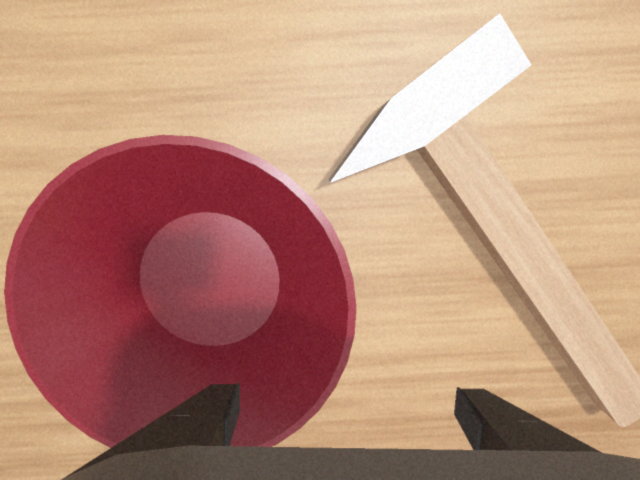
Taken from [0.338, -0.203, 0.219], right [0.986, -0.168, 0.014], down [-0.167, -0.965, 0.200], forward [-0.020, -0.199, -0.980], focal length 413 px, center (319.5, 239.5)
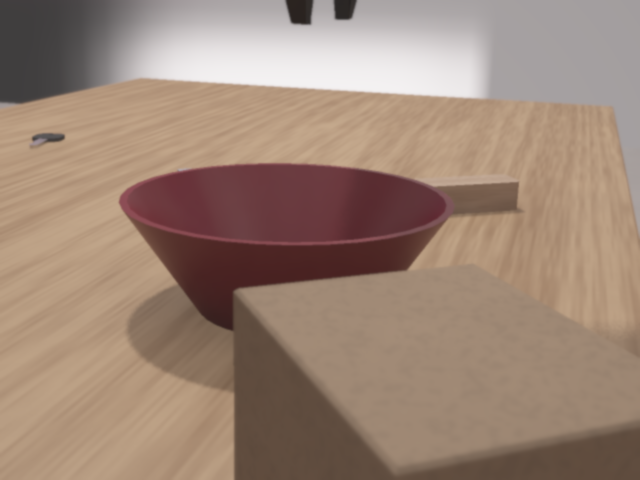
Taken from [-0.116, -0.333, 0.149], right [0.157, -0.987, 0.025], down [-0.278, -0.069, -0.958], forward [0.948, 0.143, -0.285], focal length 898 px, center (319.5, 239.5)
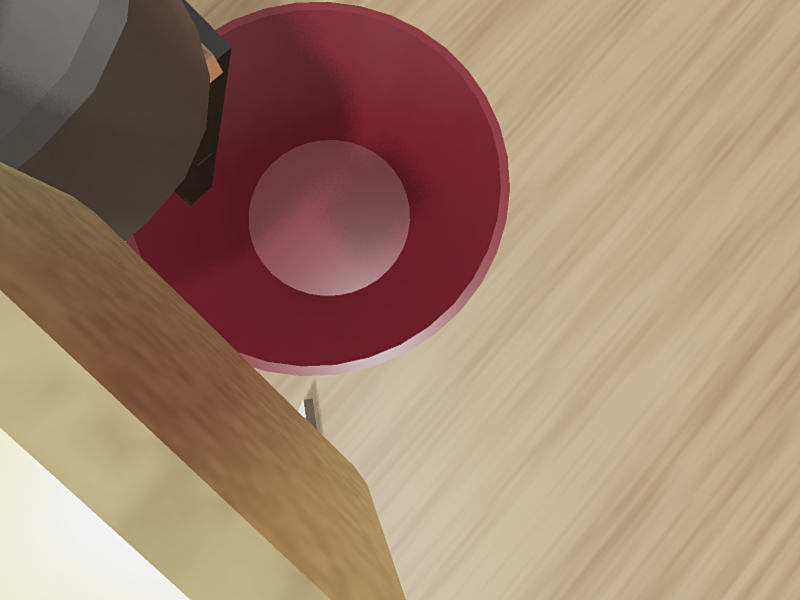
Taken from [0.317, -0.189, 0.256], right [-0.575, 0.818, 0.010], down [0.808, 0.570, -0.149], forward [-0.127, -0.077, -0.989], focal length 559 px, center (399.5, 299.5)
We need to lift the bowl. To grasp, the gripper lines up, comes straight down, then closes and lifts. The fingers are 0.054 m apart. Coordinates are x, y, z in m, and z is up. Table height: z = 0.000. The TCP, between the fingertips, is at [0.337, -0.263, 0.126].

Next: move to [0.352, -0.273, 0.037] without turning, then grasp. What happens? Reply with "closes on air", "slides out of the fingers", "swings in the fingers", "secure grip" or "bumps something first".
swings in the fingers
